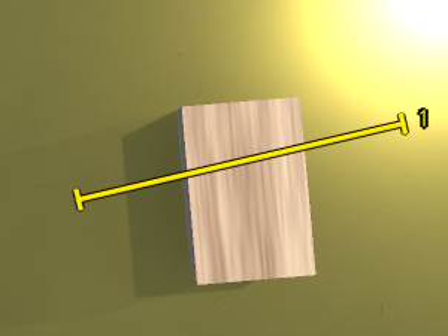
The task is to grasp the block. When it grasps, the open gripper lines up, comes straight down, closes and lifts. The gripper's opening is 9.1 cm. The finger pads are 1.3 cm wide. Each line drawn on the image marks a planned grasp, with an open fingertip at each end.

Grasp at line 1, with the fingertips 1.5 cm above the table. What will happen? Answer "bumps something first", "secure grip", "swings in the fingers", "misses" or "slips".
secure grip
